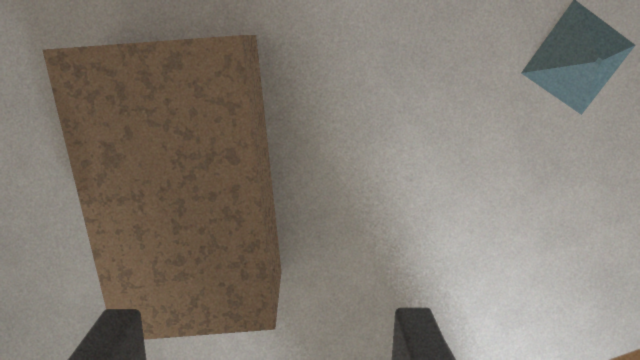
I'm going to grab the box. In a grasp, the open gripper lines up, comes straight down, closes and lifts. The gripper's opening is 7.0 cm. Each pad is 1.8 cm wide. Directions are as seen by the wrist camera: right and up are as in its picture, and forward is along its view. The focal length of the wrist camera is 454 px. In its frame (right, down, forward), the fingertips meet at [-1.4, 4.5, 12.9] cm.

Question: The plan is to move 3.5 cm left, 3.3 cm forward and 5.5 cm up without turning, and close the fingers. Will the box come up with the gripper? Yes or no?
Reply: Yes

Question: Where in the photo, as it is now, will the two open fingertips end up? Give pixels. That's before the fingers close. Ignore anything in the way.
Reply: [80, 153] and [278, 154]

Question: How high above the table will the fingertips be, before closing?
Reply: 2.3 cm

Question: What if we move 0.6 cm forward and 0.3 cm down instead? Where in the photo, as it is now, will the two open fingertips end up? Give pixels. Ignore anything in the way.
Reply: [152, 344] and [389, 342]

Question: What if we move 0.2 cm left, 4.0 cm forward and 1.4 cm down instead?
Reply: [180, 339] and [369, 338]
